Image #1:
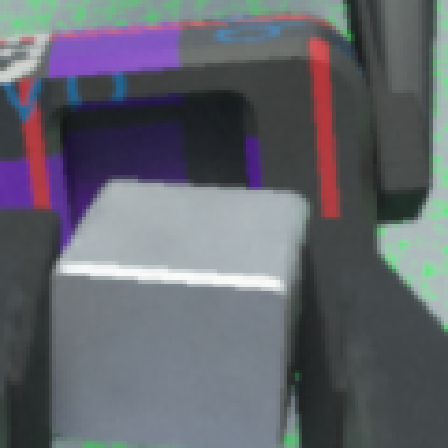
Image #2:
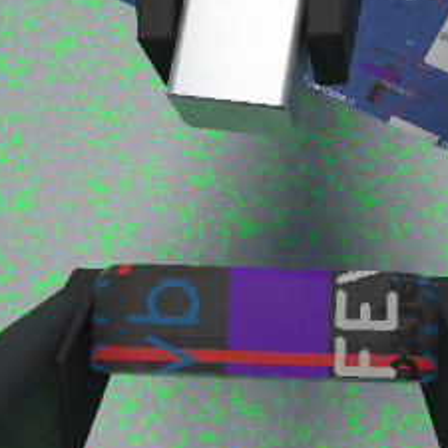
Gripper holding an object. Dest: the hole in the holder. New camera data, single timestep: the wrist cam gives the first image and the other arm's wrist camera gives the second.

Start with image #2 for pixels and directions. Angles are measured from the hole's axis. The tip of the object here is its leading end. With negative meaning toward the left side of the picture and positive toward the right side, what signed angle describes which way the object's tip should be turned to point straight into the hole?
+7°
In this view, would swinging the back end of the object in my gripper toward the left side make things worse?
No
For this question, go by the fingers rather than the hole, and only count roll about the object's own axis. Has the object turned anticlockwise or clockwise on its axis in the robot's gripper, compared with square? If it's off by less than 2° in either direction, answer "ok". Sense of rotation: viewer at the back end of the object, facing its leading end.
ok
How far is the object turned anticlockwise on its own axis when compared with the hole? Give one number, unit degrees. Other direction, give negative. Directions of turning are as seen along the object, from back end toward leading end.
-7
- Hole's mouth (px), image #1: (156, 179)
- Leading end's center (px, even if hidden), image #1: (201, 264)
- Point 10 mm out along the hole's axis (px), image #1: (153, 207)
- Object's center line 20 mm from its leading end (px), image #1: (172, 346)
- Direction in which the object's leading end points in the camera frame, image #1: [0.13, -0.28, 0.95]
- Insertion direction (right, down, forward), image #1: [0.00, -0.28, 0.96]
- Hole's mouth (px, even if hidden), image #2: (258, 279)
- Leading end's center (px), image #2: (233, 118)
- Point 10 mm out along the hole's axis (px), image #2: (260, 219)
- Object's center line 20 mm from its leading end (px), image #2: (251, 9)
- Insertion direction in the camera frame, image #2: [-0.03, 0.99, -0.17]
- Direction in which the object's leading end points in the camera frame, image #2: [-0.15, 0.97, -0.16]
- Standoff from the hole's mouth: 27.5 mm
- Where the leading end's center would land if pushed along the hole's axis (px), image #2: (226, 278)
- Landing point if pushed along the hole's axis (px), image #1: (202, 178)
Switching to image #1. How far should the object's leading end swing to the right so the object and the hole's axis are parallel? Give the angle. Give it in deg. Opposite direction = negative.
-7
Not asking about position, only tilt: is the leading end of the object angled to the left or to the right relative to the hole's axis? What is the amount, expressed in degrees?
Right, 7°
